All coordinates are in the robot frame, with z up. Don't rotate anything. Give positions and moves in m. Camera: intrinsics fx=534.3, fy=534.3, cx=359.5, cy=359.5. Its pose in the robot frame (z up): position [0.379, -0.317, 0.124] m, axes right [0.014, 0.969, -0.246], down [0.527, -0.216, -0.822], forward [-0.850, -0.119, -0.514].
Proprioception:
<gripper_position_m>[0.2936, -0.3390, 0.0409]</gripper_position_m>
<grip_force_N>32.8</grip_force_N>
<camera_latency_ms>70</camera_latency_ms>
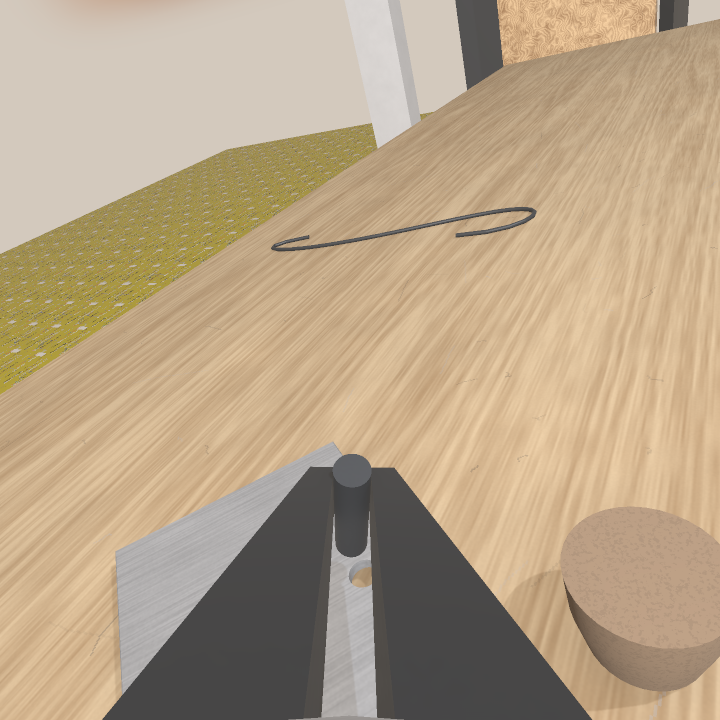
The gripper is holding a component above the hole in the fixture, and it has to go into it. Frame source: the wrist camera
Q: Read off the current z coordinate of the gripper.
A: 0.0409
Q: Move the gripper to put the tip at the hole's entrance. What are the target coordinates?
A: [0.2935, -0.3390, 0.0281]
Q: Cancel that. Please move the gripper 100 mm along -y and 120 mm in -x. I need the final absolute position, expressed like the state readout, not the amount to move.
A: [0.1736, -0.4390, 0.0409]
